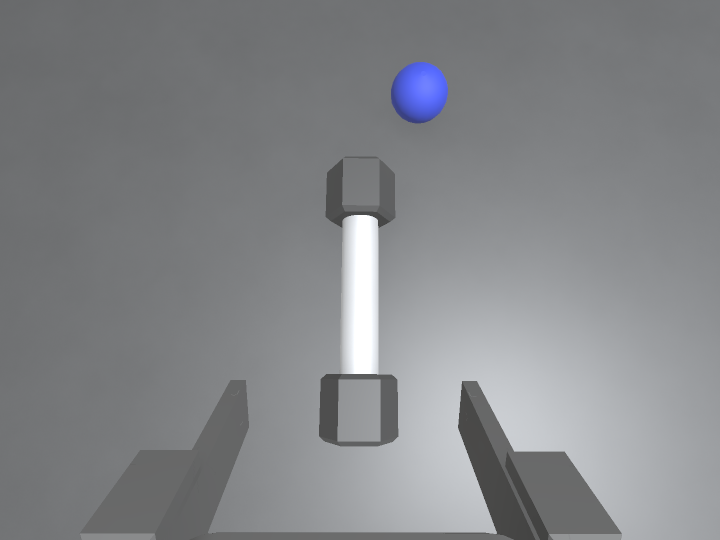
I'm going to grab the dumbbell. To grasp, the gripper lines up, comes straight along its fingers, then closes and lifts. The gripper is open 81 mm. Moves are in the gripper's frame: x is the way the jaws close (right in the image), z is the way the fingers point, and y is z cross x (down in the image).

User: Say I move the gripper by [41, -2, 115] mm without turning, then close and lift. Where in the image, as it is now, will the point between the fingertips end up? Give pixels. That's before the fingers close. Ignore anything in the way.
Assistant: [418, 298]

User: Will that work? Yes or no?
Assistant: No

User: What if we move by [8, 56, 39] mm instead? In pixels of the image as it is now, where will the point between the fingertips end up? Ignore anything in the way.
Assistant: [369, 455]

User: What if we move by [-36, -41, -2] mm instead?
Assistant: [251, 305]
